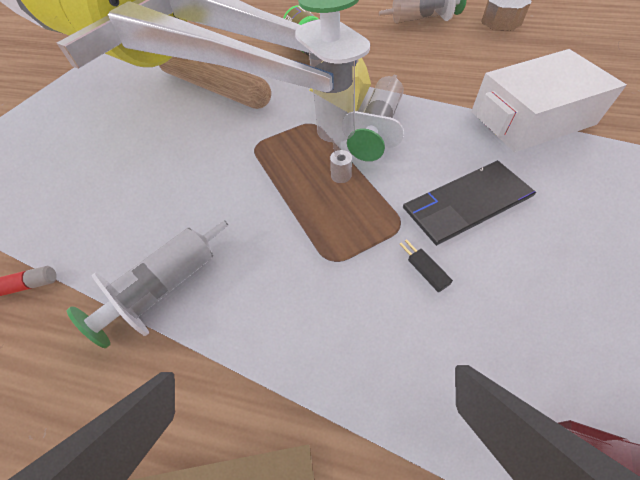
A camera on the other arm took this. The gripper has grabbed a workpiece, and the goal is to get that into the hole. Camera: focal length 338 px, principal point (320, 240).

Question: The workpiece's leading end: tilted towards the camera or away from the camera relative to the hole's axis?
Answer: Towards

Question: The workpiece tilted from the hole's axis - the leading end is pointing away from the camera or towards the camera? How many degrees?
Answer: Towards, 2°

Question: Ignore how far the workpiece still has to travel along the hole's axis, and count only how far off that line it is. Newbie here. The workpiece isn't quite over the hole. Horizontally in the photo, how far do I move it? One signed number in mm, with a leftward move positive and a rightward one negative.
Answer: -2.1 mm

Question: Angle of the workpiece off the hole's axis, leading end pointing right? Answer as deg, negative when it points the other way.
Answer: 2

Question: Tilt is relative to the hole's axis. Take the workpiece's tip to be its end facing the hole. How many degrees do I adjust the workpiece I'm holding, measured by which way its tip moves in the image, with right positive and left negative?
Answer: -2°

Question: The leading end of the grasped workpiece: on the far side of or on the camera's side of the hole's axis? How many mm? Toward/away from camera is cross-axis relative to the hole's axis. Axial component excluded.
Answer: Camera's side, 0.7 mm

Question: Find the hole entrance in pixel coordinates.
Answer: (341, 157)

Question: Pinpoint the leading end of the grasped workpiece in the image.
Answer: (337, 155)

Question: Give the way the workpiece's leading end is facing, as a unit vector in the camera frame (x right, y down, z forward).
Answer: [0.08, 0.59, 0.81]

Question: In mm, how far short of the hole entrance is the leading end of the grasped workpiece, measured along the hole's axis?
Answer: 2.6 mm

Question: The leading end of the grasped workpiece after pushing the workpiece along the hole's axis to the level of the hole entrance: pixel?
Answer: (337, 158)

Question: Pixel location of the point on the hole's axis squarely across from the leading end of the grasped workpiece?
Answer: (341, 154)

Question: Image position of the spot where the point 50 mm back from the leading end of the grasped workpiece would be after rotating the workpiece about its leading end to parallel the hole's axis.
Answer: (336, 68)
